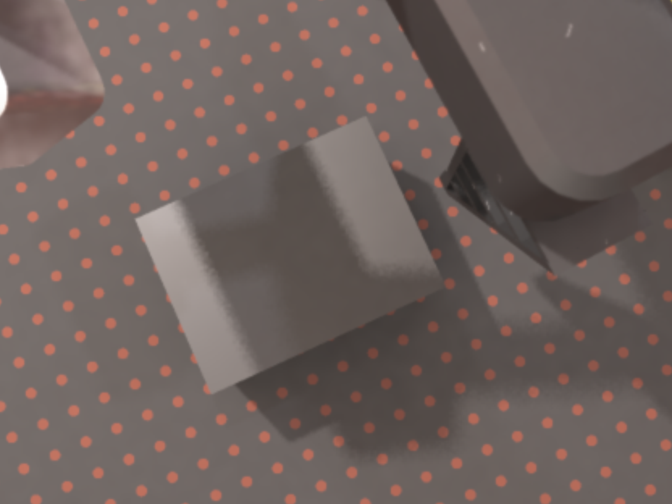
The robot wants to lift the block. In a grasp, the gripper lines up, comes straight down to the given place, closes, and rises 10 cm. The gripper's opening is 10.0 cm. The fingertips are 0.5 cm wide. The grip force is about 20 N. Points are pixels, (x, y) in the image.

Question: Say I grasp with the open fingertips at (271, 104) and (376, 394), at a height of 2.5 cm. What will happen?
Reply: It's held firmly, and lifts cleanly.
